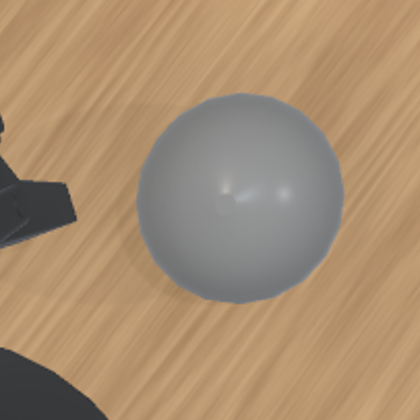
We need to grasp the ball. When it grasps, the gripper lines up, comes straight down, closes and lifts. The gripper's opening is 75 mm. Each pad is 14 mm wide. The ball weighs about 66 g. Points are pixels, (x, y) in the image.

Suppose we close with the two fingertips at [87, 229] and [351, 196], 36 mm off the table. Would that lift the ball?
Yes
